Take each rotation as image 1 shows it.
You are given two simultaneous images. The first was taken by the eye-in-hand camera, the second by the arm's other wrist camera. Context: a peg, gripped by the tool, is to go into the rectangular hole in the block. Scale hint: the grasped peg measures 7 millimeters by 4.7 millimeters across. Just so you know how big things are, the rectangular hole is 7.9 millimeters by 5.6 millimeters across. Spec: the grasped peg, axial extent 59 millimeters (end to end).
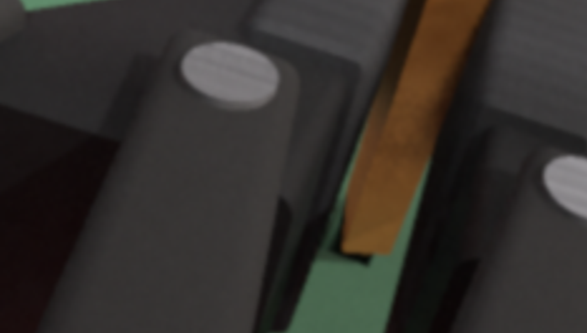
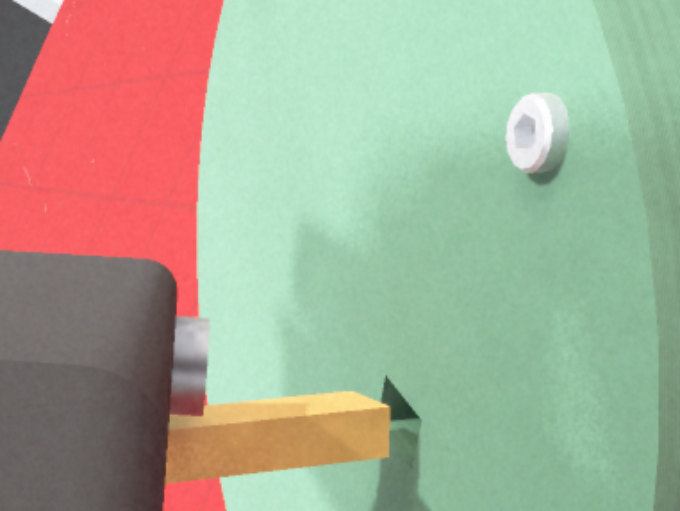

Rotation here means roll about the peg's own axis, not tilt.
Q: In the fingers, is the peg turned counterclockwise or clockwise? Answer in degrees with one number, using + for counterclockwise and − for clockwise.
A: 14

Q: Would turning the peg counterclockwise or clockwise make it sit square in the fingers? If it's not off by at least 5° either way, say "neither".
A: clockwise
